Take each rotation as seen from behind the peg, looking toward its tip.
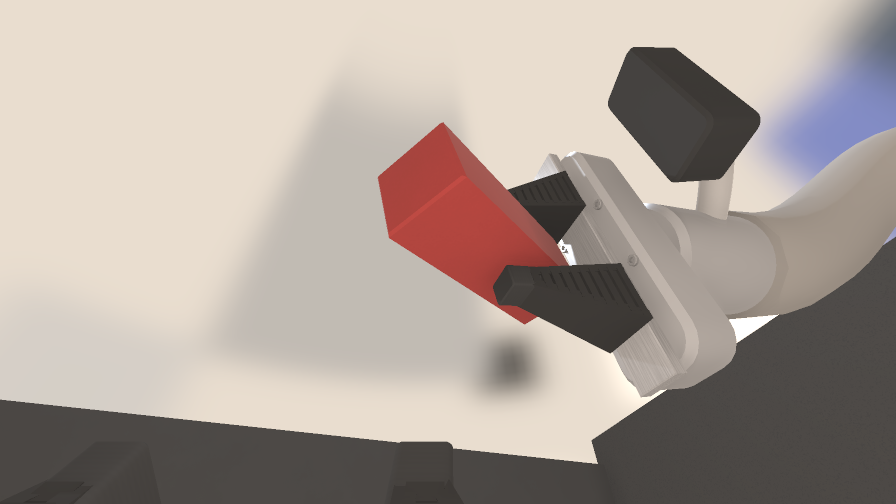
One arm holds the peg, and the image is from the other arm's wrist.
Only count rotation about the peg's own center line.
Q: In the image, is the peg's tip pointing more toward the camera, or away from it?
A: Toward
